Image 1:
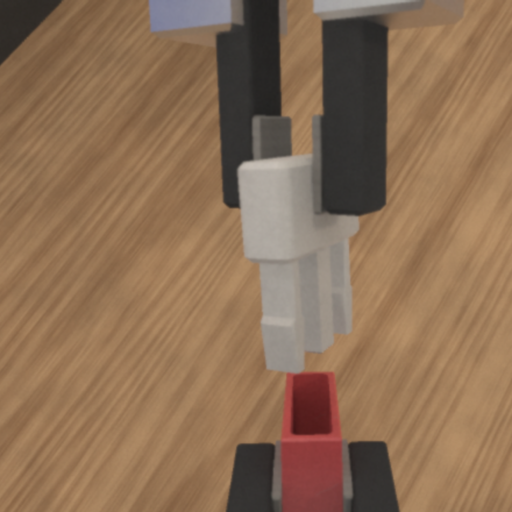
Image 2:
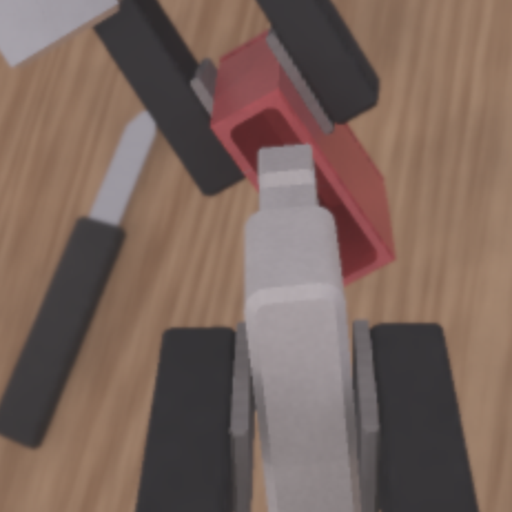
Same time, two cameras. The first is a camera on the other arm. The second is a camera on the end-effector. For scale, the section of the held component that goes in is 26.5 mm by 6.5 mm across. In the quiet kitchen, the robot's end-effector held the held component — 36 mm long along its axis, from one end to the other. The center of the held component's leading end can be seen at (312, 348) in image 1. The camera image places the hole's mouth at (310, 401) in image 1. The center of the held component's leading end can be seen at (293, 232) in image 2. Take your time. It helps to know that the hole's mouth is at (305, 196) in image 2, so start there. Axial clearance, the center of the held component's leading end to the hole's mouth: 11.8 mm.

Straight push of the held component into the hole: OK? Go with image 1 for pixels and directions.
No. Tilt the held component's tail end 2.2 deg right, pivoting on its leading end. Twist it 26.7 deg counterclockwise, as seen from its tail end. Move the held component 2.5 mm farther from the camera. Then guide it straight in.
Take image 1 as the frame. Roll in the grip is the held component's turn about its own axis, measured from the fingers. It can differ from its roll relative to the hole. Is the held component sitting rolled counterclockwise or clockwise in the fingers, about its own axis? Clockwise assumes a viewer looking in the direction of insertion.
Counterclockwise
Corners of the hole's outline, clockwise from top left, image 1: (293, 374), (328, 373), (333, 434), (289, 435)
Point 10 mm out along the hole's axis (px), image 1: (310, 352)
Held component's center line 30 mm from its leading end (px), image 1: (304, 188)
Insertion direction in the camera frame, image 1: [0.01, 0.98, 0.22]
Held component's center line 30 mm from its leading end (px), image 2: (304, 389)
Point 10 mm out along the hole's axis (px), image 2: (306, 237)
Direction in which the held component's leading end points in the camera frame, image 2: [-0.04, -0.34, 0.94]
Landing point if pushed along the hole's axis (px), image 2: (293, 184)
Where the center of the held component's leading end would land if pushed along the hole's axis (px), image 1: (313, 406)
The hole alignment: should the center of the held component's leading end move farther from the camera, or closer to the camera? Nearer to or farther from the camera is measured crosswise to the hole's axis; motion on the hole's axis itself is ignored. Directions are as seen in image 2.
Farther
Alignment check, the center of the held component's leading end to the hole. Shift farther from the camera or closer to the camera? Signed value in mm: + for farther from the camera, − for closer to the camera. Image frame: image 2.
1.9
